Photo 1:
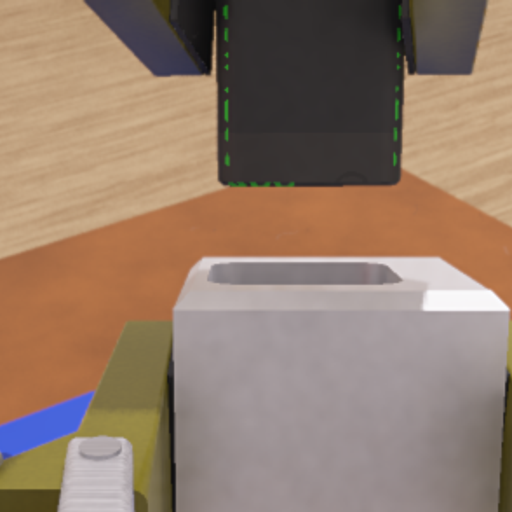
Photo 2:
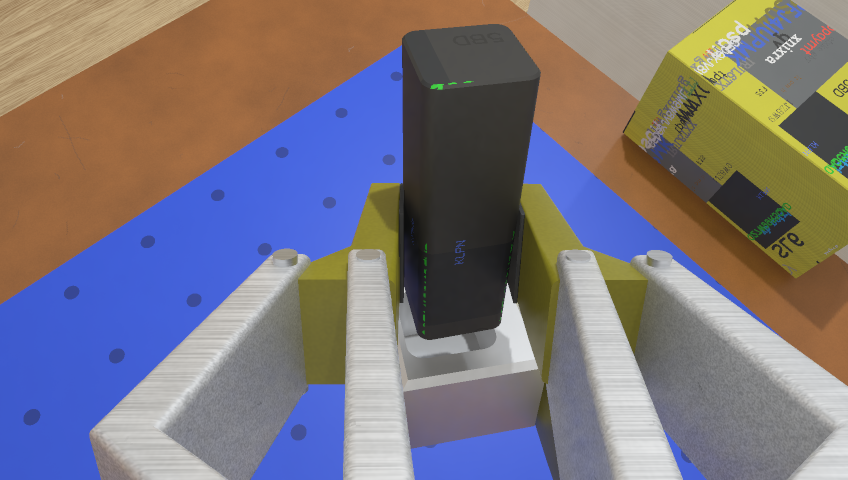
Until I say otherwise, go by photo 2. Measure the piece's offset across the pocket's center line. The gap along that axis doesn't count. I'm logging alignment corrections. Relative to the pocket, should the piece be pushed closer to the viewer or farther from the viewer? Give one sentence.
It should be pushed farther from the viewer.
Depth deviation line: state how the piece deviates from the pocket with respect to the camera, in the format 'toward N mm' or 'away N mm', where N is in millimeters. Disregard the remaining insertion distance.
toward 5.7 mm
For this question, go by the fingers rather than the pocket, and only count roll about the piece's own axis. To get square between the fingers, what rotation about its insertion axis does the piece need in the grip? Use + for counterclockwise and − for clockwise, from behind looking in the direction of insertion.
-12°
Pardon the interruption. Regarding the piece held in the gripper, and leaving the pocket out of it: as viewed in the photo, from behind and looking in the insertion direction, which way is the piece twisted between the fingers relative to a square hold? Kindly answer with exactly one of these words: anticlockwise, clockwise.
anticlockwise
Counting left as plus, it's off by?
-1.5 mm
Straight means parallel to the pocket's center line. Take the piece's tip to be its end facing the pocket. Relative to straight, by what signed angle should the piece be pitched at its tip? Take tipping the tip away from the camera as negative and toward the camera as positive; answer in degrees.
+3°
